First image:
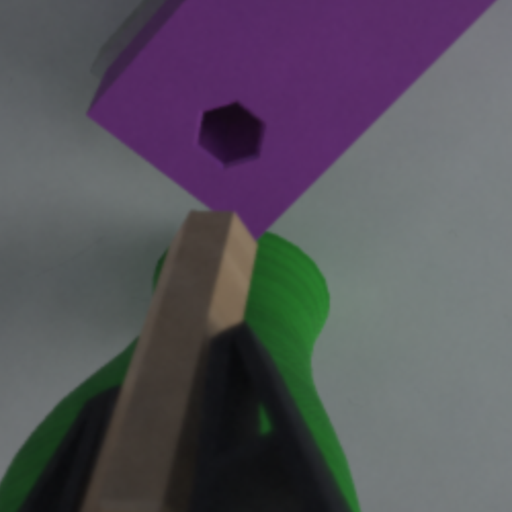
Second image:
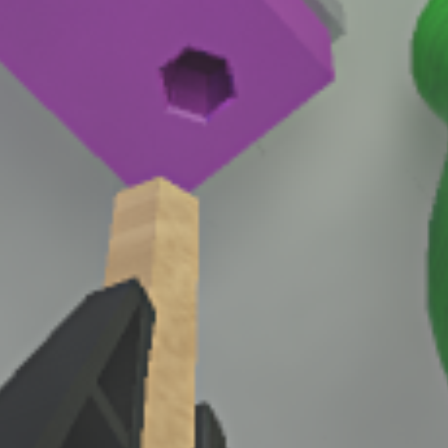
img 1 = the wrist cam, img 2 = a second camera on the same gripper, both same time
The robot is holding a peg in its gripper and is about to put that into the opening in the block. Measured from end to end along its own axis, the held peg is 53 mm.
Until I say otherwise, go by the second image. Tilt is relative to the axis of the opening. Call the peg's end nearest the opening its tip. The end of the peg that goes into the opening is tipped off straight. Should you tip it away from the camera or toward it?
away
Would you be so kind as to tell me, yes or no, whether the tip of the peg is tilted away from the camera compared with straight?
No
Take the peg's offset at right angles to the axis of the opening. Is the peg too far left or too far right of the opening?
left
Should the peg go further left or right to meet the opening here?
right
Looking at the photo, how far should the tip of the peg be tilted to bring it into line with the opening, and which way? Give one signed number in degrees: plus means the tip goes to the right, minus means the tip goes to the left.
3.4°
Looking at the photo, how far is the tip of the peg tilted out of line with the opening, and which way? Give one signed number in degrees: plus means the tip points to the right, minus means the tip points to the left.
-3.4°
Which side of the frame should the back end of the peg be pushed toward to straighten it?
Left
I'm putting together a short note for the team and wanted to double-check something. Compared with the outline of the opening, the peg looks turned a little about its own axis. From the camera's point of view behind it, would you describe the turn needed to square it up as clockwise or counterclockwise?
Counterclockwise
